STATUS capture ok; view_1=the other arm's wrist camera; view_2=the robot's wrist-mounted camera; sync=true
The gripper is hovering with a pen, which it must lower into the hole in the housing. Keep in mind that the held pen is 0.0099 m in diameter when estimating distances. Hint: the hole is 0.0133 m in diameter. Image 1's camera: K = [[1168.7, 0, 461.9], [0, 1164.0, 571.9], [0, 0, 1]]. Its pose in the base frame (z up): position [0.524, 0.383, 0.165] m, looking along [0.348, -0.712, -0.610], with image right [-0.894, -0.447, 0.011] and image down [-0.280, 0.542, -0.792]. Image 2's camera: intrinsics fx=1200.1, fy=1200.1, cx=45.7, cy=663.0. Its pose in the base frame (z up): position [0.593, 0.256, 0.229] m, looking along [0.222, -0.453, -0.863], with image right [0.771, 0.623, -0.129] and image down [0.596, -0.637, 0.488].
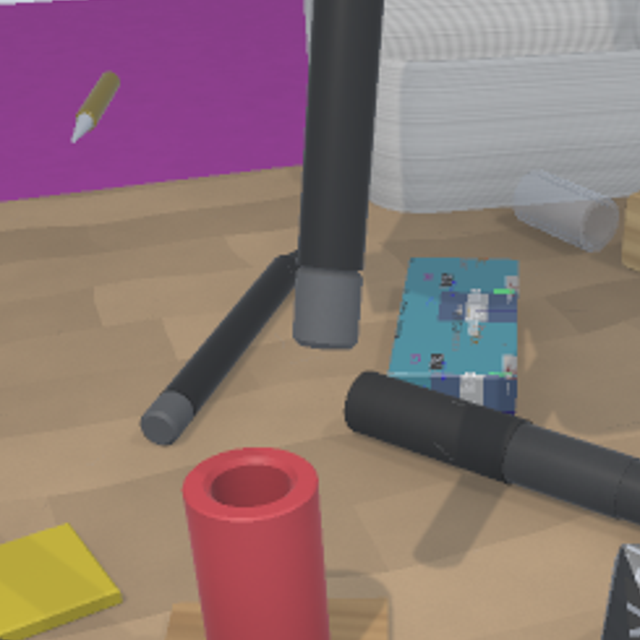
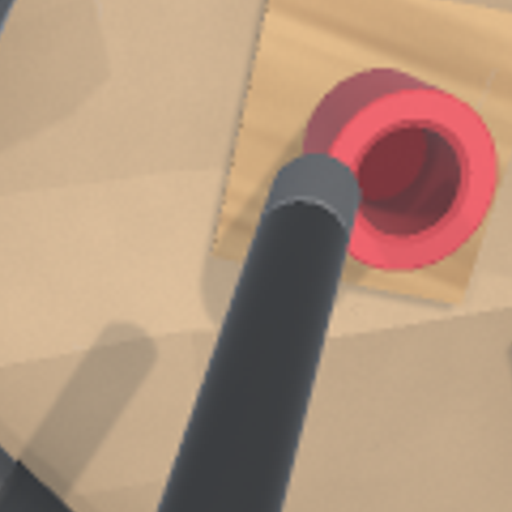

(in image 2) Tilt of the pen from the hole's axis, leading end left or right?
Right

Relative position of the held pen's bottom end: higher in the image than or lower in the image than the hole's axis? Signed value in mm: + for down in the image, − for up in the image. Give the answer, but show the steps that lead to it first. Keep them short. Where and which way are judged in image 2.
Leading end at (315, 193), hole at (408, 183)
Gap along the axis ≈ 23.9 mm
Pushed straight in, it lands at (303, 165)
Its miss has a component of 16.5 px up in the image
Scale that way ≈ 8.39 px/mm
Offset = 16.5 / 8.39 = 2.0 mm
Final answer: -2.0

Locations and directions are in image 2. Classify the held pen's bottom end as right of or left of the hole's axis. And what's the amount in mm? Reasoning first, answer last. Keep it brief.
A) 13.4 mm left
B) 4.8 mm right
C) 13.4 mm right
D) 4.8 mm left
Leading end at (315, 193), hole at (408, 183)
Gap along the axis ≈ 23.9 mm
Pushed straight in, it lands at (303, 165)
Its miss has a component of 106.5 px left
Scale that way ≈ 7.94 px/mm
Offset = 106.5 / 7.94 = 13.4 mm
Final answer: A

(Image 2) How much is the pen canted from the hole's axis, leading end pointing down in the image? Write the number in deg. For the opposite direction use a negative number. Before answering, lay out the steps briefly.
Leading end at (315, 193)
50 mm back along its center line: (231, 472)
If it were straight, that would be at (358, 291)
The difference has a component of 196.7 px down in the image
At about 12.27 px/mm, that's 196.7 / 12.27 = 16.0 mm
Its tail end leans asin(16.0 / 50) = 19° that way, so its leading end points up in the image
Final answer: -19
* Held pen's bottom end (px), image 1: (324, 346)
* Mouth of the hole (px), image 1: (250, 480)
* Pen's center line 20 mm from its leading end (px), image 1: (334, 209)
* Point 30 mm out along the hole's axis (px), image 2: (445, 223)
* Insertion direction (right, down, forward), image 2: [0.13, -0.49, 0.86]
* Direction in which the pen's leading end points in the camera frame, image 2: [0.28, -0.72, 0.63]
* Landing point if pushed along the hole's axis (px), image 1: (333, 478)

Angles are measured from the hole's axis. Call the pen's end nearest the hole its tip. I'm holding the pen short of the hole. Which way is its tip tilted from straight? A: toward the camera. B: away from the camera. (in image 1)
A

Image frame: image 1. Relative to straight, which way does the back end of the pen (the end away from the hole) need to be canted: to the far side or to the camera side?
Camera side
